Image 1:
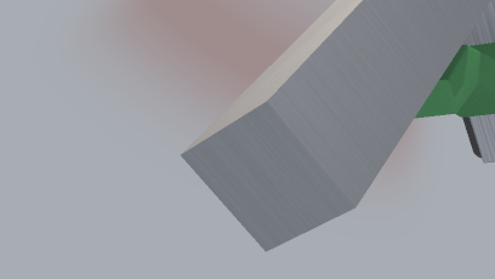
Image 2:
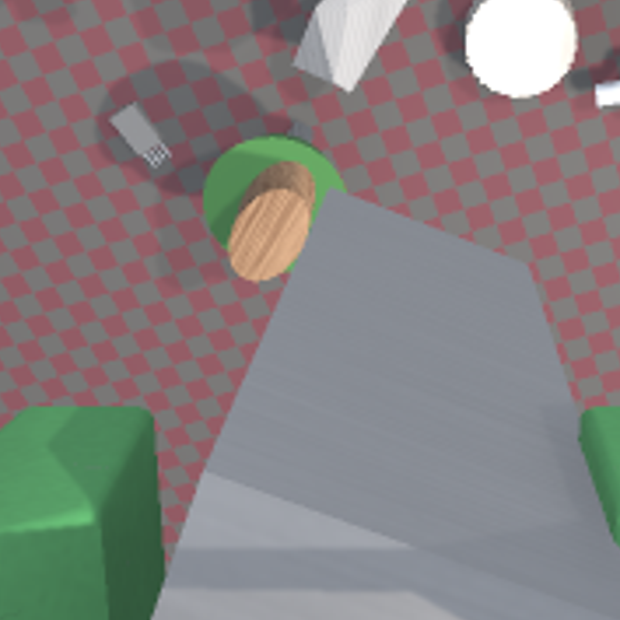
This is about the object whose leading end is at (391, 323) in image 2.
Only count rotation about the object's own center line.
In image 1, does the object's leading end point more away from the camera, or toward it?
Toward

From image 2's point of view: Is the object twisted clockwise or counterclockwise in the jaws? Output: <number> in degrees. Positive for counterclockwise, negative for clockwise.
-21

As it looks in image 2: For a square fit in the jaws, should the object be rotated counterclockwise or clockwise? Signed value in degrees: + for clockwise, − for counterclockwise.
-21

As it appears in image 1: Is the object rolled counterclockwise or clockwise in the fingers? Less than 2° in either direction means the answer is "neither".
Counterclockwise

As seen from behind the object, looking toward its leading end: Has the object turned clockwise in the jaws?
Yes
